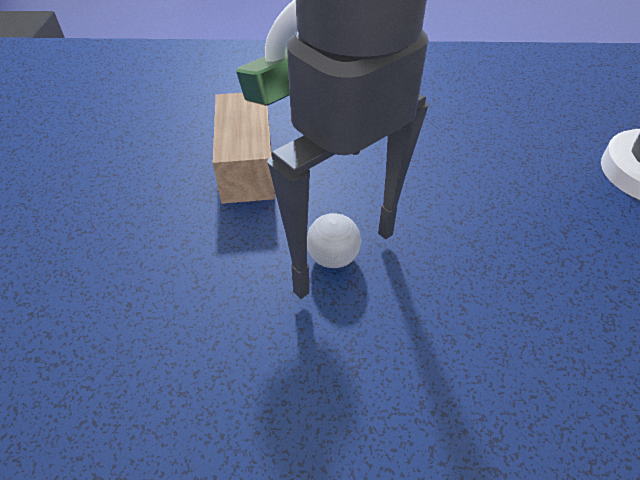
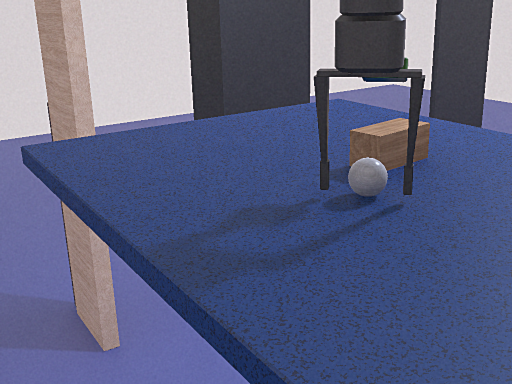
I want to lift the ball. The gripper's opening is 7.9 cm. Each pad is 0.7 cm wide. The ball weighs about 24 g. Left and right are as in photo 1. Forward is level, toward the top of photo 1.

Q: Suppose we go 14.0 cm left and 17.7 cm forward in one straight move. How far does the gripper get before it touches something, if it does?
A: About 15.4 cm
